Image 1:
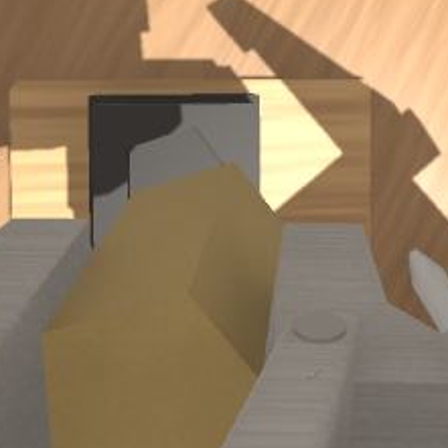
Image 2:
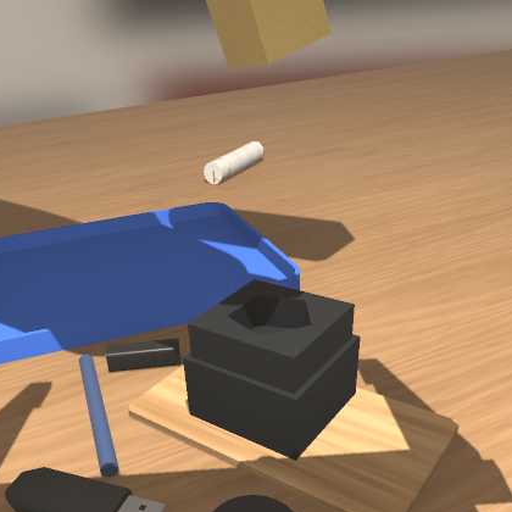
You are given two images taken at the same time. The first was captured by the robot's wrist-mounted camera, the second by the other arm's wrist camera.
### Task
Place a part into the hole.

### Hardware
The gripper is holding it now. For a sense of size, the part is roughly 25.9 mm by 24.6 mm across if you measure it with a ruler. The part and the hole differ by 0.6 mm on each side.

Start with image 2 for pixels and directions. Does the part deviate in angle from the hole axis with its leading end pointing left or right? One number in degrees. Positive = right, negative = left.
17

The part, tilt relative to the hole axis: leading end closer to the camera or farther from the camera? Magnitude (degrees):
farther, 6 degrees

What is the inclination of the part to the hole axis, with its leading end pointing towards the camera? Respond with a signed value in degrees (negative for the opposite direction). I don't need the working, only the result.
-6

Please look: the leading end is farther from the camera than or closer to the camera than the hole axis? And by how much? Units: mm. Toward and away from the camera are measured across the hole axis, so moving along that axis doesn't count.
closer, 2.3 mm

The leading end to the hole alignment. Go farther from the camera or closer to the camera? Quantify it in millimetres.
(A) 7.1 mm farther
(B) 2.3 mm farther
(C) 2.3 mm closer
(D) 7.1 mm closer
B
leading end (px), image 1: [208, 241]
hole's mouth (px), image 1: [176, 182]
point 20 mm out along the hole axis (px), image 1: [177, 193]
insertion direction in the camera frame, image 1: [-0.20, -0.04, 0.98]
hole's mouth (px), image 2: [271, 313]
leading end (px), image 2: [281, 47]
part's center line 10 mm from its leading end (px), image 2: [268, 1]
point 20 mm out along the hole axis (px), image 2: [270, 255]
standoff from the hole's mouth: 74.6 mm
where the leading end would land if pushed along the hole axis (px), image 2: [282, 317]
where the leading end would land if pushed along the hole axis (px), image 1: [194, 182]

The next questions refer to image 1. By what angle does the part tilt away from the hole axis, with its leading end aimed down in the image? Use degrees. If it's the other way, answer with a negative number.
-14

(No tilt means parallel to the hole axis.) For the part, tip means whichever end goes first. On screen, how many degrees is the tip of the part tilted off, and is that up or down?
14°, up
